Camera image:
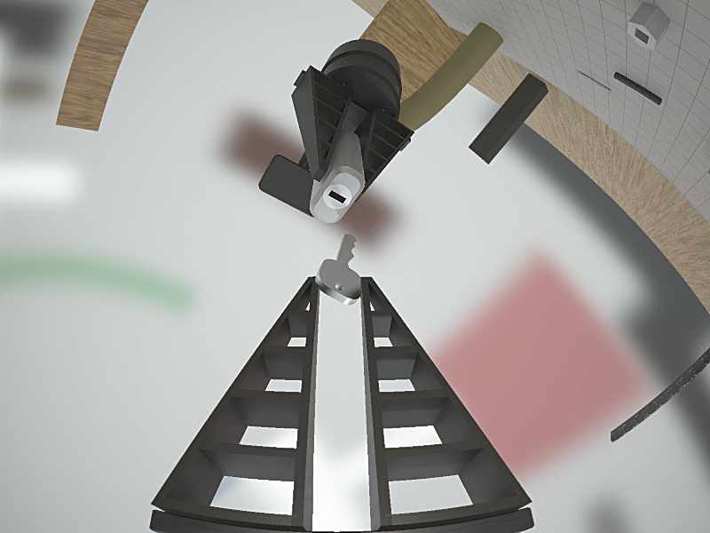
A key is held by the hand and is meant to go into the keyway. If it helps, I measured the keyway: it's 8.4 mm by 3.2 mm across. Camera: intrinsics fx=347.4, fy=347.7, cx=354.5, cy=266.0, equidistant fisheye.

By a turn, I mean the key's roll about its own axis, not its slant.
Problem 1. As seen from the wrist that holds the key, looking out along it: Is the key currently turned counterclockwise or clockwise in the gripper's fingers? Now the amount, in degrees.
Clockwise, 29°
